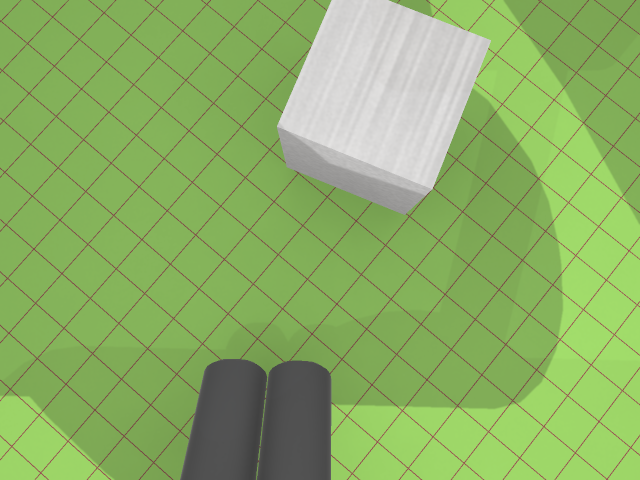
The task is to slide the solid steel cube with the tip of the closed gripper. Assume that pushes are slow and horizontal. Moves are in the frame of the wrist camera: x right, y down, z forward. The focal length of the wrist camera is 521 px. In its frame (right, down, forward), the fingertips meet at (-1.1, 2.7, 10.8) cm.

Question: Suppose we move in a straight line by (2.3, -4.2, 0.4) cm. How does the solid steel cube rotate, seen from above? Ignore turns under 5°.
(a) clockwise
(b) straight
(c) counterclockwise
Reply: c
